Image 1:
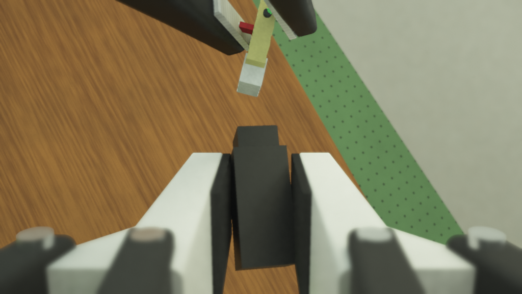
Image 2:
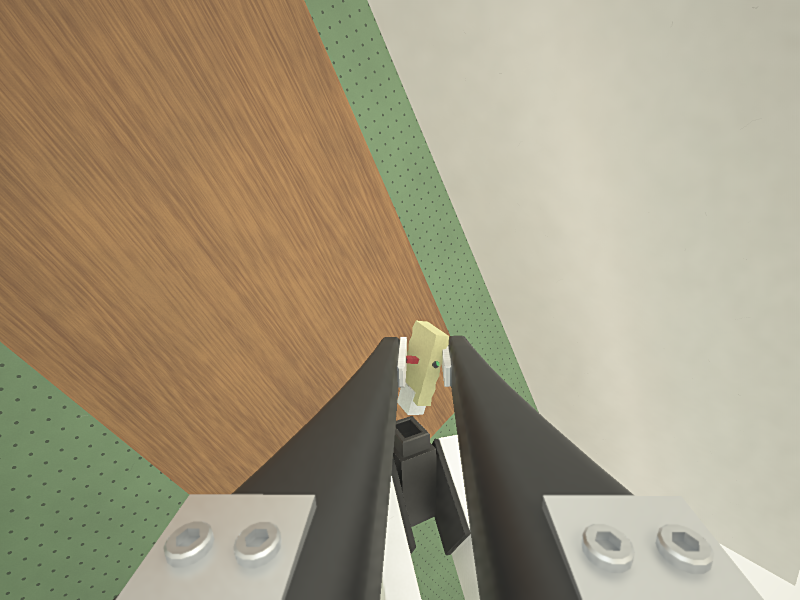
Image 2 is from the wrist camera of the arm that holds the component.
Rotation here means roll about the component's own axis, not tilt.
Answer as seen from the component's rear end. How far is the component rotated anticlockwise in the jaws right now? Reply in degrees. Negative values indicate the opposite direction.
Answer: 29.7
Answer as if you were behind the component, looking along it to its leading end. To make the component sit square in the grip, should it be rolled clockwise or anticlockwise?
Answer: Clockwise
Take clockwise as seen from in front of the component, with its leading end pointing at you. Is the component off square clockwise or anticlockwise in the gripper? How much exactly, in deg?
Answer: Clockwise, 29.7°
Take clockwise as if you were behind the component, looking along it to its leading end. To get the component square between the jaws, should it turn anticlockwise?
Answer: No
